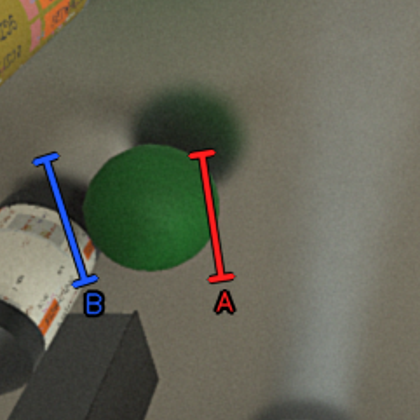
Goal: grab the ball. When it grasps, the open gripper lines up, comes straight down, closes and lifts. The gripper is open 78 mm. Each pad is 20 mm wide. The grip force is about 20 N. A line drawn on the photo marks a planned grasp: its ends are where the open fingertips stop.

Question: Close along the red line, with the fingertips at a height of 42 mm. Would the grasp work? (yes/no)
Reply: no
